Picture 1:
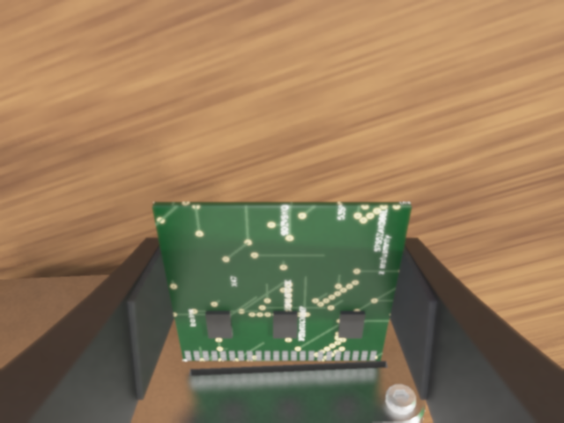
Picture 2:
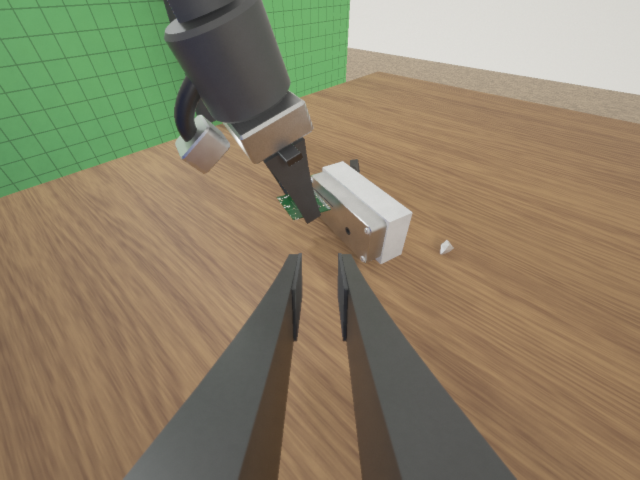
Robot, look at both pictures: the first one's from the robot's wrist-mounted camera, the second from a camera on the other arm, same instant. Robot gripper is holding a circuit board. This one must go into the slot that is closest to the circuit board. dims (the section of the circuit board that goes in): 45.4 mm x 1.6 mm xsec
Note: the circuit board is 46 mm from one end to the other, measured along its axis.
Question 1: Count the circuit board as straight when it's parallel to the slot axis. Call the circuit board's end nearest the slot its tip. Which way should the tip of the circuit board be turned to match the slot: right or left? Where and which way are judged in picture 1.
Right
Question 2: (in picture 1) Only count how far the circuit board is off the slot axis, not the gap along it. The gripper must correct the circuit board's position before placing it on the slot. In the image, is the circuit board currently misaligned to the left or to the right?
To the left
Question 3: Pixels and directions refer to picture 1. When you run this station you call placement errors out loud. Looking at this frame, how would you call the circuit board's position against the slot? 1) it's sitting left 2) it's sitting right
1
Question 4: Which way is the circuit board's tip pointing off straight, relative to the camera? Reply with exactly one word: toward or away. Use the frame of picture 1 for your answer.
away
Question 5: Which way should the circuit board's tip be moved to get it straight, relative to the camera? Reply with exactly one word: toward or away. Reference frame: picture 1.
toward
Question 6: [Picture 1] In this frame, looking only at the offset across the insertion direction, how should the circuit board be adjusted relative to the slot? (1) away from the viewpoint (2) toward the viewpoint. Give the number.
2
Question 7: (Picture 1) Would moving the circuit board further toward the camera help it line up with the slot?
Yes
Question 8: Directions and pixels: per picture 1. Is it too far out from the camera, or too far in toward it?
Too far out from the camera, 1.2 mm.
